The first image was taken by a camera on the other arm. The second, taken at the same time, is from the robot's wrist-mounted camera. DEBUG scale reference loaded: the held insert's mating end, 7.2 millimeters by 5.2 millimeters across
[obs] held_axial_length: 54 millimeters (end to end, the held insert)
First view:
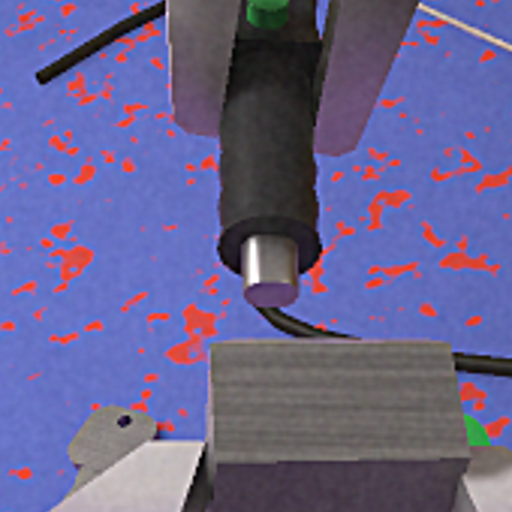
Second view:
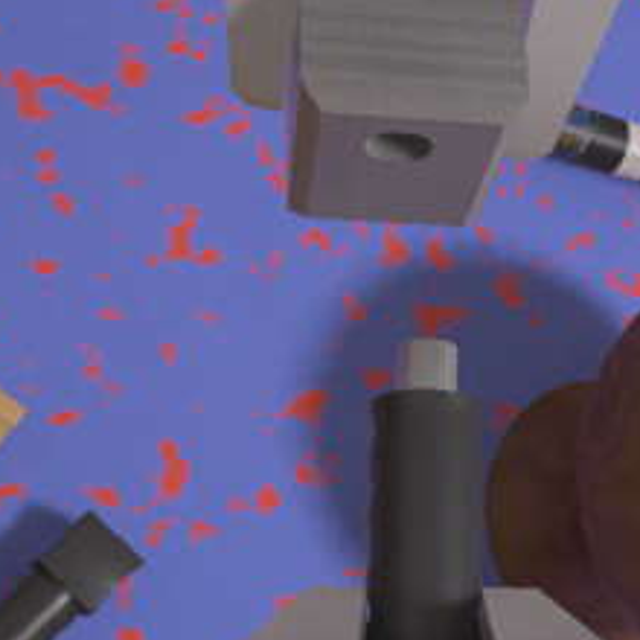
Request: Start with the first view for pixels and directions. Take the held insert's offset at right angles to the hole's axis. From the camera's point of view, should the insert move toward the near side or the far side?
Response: Toward the near side.
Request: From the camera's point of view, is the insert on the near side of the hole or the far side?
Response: The far side.
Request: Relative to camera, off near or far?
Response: Far
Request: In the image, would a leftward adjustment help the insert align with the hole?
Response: No
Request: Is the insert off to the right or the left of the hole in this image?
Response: The left
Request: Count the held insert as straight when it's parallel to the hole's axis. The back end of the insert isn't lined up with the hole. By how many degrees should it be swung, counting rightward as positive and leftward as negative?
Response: -2°
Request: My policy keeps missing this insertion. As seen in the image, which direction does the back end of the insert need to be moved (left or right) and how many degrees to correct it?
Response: Left, 2 degrees
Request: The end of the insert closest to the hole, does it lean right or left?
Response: It leans left.
